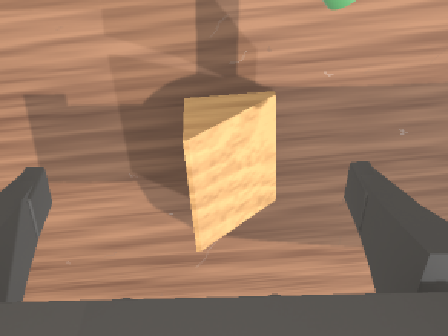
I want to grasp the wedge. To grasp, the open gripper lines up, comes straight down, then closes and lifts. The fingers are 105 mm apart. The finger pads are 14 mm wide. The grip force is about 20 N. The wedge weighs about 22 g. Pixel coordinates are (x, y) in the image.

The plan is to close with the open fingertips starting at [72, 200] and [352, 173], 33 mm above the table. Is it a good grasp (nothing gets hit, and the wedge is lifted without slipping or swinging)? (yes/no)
no
